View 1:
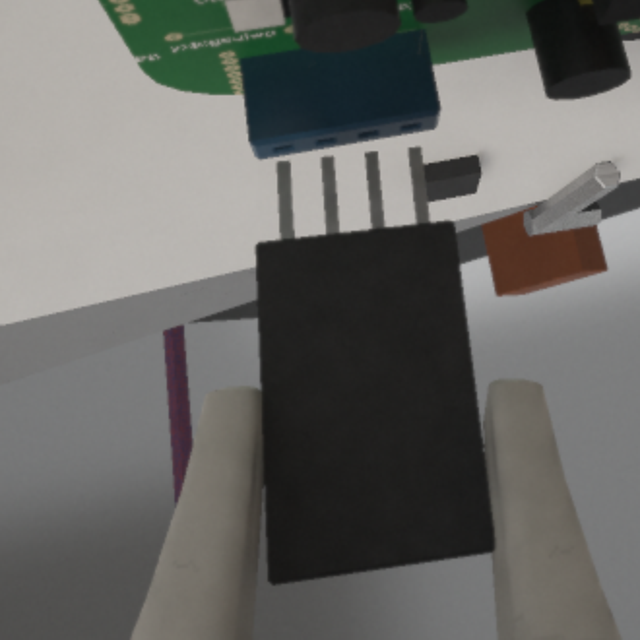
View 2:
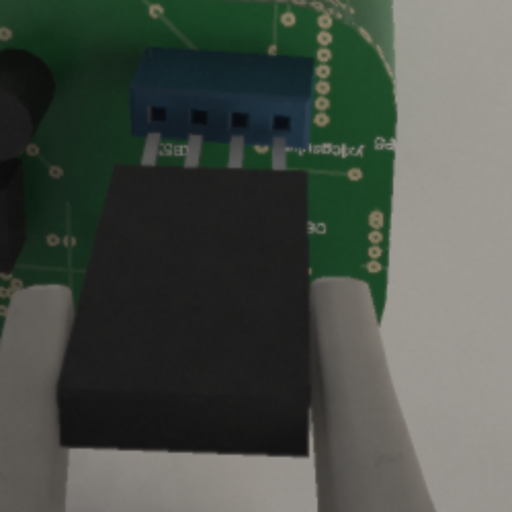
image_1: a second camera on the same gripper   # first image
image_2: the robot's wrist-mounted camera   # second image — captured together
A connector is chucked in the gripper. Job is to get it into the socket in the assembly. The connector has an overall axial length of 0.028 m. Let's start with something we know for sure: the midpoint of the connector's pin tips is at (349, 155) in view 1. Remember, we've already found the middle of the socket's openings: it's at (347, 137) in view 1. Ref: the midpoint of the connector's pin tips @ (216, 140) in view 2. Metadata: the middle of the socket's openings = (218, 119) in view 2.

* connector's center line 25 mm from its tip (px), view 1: (379, 511)
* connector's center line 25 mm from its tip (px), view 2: (188, 382)
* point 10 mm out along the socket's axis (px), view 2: (200, 191)
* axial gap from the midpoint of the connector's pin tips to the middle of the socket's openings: 2 mm
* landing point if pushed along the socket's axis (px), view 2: (219, 129)
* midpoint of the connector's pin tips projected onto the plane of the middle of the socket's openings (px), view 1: (346, 135)
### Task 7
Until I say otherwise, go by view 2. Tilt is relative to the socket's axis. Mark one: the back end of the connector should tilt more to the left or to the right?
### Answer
left
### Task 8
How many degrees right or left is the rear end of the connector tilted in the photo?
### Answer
4.3° right.
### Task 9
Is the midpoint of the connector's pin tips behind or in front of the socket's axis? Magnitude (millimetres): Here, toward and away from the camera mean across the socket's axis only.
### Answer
behind, 1 mm
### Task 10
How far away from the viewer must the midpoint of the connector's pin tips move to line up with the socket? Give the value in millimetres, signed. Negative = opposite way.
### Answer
-1
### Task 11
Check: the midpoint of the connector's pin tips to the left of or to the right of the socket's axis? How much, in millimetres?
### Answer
0 mm
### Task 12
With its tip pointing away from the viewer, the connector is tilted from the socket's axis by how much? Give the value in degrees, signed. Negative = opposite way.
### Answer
-1.3
